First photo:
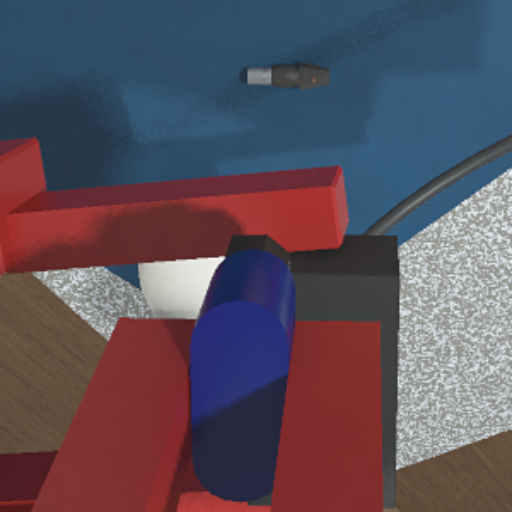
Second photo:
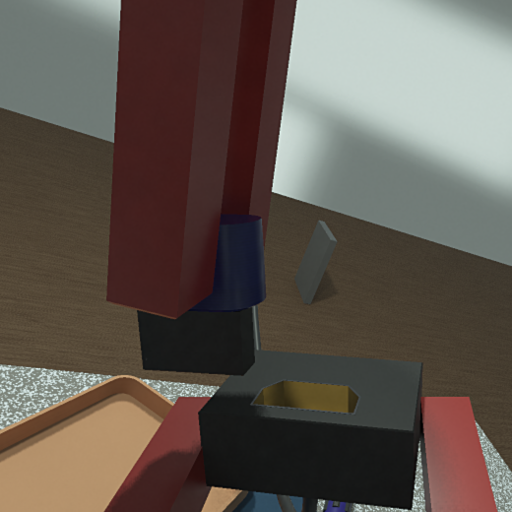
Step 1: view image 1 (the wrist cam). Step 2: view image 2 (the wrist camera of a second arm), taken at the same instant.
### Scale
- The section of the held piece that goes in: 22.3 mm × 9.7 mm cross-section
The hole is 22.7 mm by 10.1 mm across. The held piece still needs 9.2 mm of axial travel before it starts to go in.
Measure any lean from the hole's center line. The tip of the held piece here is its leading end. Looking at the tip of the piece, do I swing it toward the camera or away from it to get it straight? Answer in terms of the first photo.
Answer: Toward
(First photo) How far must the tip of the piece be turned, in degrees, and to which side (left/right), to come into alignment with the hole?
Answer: 2 degrees, right
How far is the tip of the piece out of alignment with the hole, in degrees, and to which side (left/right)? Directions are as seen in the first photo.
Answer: 2 degrees, left
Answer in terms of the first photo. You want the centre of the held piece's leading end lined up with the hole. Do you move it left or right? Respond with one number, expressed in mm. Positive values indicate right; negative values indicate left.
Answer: +9.4
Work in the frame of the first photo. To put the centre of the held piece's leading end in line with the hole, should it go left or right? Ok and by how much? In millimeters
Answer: 9.4 mm right
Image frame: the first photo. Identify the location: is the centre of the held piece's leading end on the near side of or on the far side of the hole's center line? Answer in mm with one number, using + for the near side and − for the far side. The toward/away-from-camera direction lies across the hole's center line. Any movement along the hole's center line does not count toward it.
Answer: +20.3
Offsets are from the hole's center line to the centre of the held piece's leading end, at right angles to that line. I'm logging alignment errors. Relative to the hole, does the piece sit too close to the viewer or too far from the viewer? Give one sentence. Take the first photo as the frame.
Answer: It sits too close to the viewer.
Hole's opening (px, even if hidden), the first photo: [295, 385]
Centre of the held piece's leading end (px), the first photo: [261, 296]
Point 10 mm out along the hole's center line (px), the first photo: [290, 418]
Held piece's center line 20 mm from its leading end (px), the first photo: [249, 356]
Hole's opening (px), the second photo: [309, 395]
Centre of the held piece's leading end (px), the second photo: [204, 362]
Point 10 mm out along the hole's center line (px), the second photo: [307, 355]
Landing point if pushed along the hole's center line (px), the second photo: [207, 400]
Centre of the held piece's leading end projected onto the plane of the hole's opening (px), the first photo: [268, 273]
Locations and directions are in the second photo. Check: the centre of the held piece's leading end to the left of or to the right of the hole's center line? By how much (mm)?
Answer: 21.9 mm left
